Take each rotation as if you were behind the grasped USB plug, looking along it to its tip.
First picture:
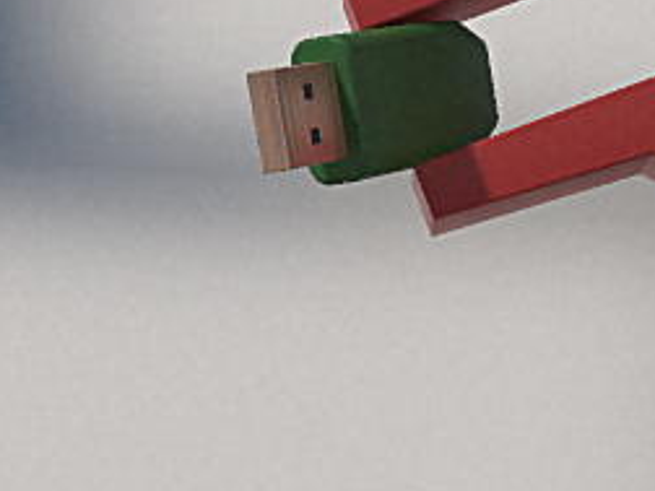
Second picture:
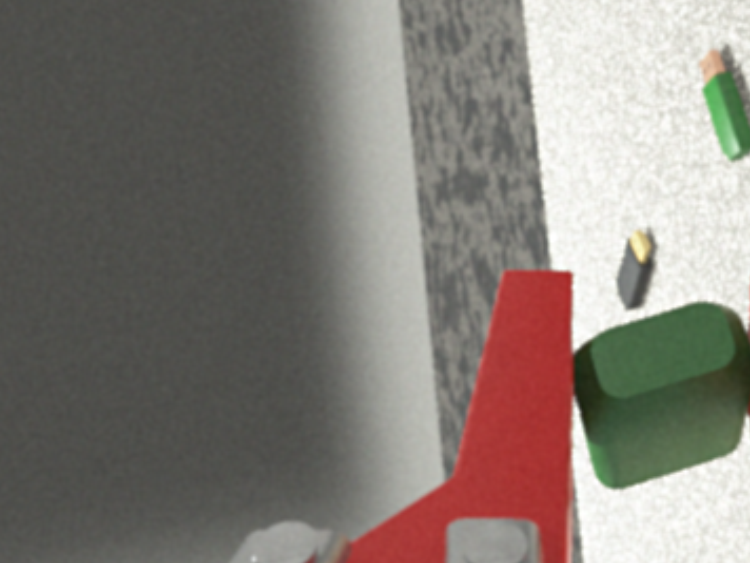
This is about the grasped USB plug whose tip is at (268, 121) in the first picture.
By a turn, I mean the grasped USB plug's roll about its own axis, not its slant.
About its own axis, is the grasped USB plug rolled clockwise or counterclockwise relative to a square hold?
counterclockwise
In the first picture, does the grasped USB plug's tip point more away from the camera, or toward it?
toward
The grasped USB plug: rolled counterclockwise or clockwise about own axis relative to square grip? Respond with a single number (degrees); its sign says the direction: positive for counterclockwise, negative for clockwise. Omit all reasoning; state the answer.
+16
